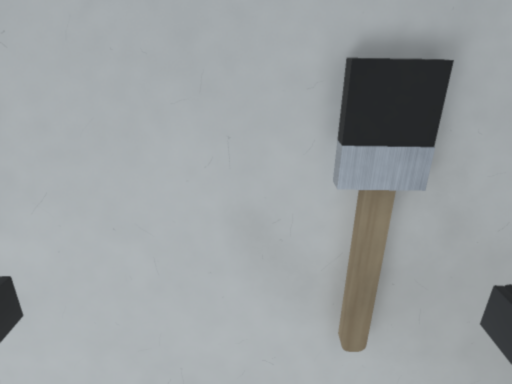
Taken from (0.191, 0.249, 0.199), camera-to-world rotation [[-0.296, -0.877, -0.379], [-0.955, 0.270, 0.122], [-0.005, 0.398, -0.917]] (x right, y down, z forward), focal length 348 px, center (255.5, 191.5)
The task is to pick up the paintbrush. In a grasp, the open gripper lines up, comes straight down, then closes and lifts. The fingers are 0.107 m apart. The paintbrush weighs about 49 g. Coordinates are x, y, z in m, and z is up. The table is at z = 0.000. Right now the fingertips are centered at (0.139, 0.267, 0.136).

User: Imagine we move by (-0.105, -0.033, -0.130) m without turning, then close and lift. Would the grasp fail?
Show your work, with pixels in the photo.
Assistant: Open fingertips: (268, 274) and (427, 277)
Their height above the table: 0.006 m
Way in: clear.
The fingers overlap it by 0.006 m from their tips.
Width at the pads: 0.018 m
Once gripped, the pads press on it head-on.
Weight: about 49 g
Center of mass: (376, 193), 0.061 m horizontally from the middle of where it's gripped
The pads can hold that.
Answer: No

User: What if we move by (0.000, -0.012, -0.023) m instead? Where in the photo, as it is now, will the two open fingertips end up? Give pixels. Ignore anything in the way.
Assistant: (105, 231) and (478, 239)
